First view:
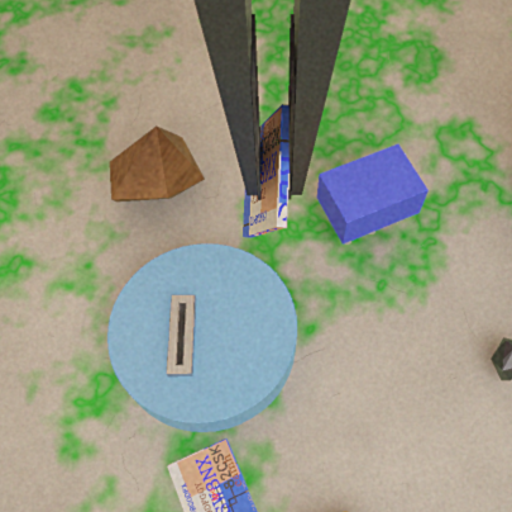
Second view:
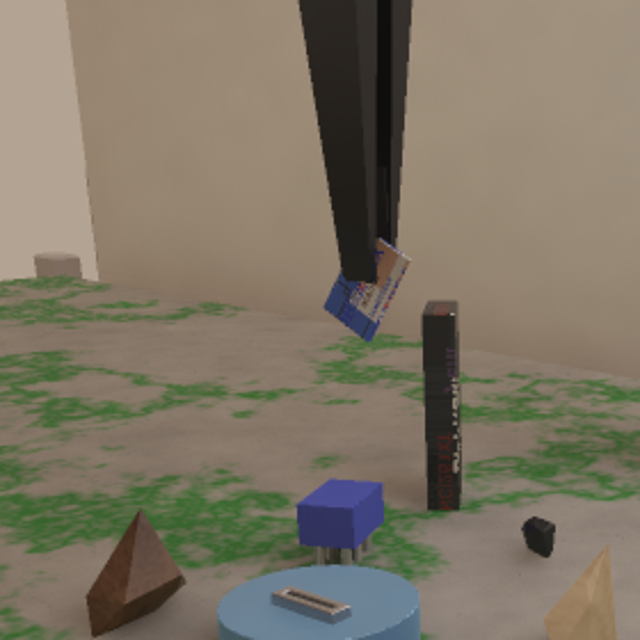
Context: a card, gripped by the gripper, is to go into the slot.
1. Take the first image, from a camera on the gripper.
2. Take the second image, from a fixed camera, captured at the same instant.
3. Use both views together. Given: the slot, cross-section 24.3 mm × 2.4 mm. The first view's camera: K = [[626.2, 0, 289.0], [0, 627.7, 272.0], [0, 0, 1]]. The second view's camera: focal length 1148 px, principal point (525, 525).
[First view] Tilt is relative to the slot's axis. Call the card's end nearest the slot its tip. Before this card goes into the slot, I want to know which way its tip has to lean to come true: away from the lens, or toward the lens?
Toward the lens
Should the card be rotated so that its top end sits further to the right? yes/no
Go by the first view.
no
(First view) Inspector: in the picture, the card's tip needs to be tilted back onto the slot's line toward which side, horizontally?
Right
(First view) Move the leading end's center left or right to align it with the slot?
left
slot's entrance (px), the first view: (180, 332)
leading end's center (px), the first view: (248, 188)
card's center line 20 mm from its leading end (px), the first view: (269, 175)
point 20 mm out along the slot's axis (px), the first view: (172, 313)
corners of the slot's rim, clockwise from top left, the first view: (179, 302), (185, 302), (182, 364), (175, 364)
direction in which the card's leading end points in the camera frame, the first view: [-0.28, 0.01, 0.96]
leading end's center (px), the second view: (346, 325)
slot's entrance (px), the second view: (310, 598)
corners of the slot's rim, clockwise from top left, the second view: (284, 592), (289, 590), (337, 605), (331, 608)
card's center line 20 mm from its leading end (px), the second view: (370, 274)
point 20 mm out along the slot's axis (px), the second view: (306, 546)
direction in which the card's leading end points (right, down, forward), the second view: [-0.47, 0.82, 0.32]
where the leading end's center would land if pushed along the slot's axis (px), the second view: (359, 571)
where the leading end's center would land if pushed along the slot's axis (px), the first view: (259, 321)
